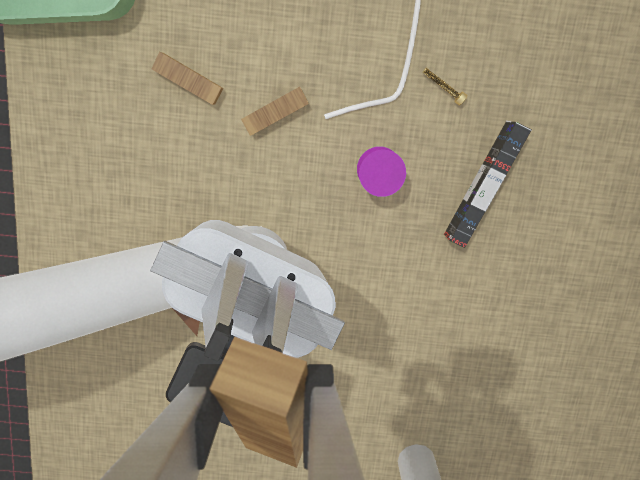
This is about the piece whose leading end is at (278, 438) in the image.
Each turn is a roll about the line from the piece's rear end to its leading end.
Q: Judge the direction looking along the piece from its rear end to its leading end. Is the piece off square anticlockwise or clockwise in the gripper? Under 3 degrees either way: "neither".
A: Clockwise
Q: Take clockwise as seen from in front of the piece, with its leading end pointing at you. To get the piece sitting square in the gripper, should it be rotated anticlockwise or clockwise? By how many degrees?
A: Clockwise, 20 degrees
